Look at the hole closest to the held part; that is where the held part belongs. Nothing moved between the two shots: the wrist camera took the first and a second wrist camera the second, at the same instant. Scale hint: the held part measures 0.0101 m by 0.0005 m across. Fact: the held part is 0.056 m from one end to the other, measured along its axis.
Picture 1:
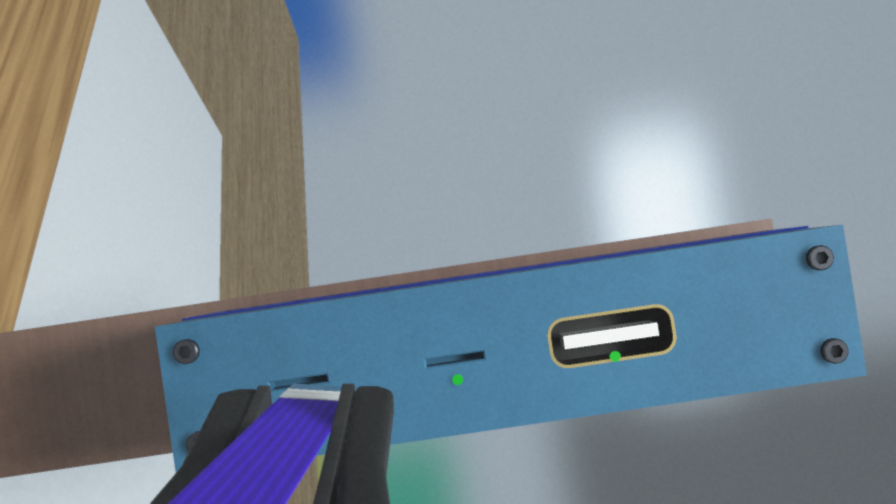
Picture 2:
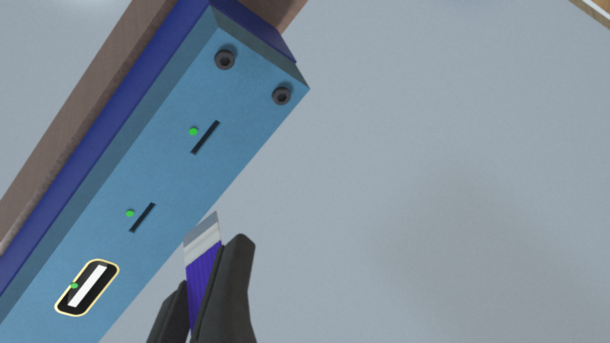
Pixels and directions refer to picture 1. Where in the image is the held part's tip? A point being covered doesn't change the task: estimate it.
(324,387)

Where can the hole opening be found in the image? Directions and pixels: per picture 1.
(298,382)

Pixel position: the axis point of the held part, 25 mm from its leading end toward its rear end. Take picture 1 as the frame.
(292,426)

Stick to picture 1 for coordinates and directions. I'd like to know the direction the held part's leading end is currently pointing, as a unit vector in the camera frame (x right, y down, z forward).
[0.01, -0.03, 1.00]

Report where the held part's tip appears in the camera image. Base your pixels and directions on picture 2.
(199,224)

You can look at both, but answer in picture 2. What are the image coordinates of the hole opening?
(205,137)

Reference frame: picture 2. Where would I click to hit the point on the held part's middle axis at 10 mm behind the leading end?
(203,254)

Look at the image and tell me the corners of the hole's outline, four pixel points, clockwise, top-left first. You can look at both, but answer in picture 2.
(216,120), (220,122), (195,154), (191,151)

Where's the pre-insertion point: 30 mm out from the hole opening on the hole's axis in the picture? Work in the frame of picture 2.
(223,212)

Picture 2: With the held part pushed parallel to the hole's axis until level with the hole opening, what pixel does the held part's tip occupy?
(189,166)

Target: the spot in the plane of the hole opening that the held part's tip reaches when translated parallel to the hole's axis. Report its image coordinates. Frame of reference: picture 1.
(346,367)

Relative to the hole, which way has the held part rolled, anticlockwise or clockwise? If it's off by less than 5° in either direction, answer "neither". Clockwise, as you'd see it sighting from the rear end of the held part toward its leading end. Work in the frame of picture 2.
Clockwise

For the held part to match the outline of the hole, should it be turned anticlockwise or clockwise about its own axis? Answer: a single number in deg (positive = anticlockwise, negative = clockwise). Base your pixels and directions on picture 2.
12

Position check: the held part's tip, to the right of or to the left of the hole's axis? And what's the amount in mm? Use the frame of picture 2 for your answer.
5.5 mm left

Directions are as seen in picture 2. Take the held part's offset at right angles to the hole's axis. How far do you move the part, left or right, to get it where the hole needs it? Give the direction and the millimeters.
5.5 mm right

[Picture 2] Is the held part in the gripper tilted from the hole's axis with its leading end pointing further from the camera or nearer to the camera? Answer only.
Further

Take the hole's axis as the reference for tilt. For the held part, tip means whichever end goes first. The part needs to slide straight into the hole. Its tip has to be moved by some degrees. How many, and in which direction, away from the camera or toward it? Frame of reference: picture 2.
2 degrees, toward the camera.

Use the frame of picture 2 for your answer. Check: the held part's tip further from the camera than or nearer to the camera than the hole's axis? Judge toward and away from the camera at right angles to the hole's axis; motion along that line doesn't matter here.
Further

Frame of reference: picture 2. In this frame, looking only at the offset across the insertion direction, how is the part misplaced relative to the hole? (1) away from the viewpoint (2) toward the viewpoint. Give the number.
1

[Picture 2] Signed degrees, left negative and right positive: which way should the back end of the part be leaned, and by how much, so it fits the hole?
+2°

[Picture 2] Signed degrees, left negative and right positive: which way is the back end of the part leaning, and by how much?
-2°

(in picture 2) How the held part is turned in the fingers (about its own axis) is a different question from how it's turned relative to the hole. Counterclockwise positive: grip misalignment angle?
-5°

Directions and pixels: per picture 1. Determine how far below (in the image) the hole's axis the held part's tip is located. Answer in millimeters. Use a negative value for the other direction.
-2.8

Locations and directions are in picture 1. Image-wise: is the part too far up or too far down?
Too far up
